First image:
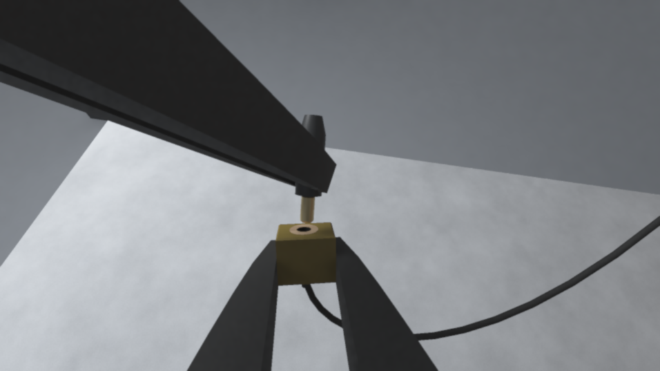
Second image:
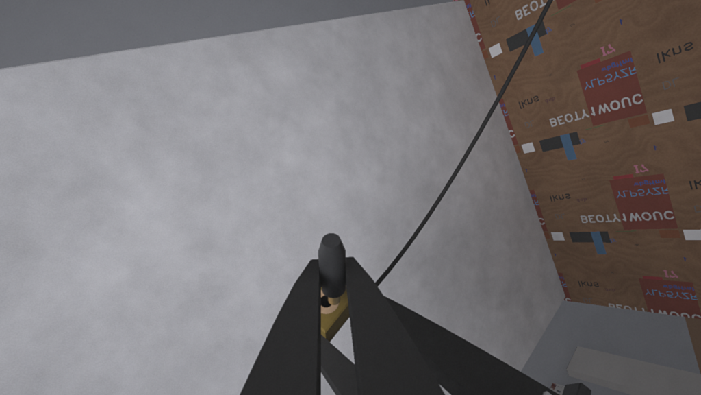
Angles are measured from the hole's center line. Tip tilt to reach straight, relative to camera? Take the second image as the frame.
7.9° away from the camera.
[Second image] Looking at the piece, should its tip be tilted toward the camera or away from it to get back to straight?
away
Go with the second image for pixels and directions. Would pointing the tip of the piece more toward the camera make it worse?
Yes
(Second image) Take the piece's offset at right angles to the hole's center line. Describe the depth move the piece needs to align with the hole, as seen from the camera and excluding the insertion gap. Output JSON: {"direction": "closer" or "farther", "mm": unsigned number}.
{"direction": "farther", "mm": 2}
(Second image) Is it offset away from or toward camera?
Toward
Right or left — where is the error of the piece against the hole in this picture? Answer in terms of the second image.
Right
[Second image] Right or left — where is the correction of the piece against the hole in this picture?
Left
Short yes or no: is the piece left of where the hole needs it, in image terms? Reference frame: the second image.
No
